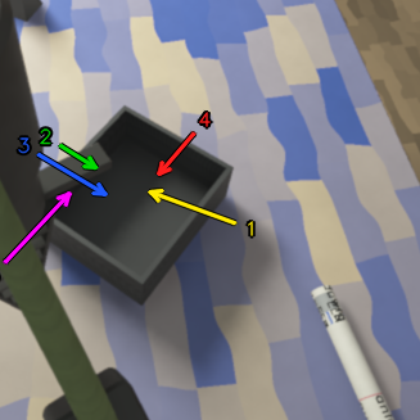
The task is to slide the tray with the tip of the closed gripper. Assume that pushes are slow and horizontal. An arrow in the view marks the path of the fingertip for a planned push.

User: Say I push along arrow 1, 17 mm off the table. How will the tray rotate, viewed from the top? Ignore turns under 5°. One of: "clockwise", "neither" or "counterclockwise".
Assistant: counterclockwise
